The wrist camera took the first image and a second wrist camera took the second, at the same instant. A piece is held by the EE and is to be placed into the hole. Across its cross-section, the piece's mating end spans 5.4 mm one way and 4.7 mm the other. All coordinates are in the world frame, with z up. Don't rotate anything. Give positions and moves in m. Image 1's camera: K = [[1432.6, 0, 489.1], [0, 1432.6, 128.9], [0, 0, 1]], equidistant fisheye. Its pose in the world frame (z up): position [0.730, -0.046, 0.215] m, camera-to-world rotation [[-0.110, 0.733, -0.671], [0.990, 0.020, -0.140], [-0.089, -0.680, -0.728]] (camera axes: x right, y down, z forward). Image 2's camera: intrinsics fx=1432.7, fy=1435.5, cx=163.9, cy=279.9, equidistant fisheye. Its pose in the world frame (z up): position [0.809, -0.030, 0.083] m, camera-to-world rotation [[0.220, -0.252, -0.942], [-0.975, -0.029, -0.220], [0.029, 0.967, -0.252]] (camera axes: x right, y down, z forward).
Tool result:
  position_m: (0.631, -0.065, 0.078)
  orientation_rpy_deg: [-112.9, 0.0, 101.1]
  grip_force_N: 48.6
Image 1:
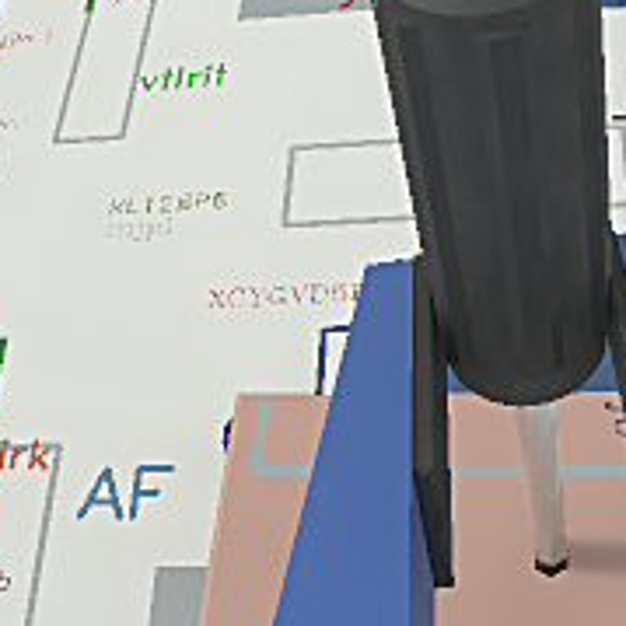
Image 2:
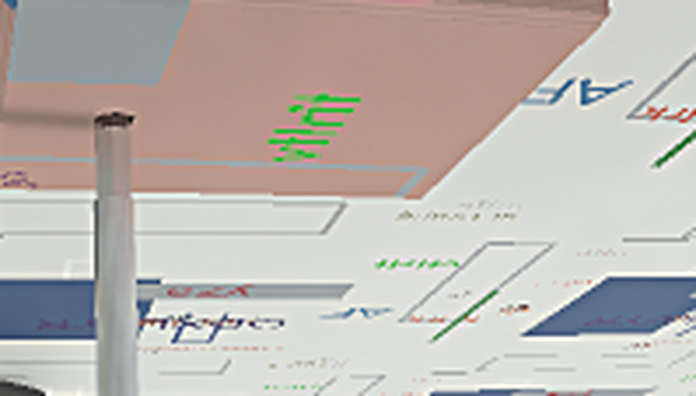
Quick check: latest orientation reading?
[-112.9, 0.0, 101.1]
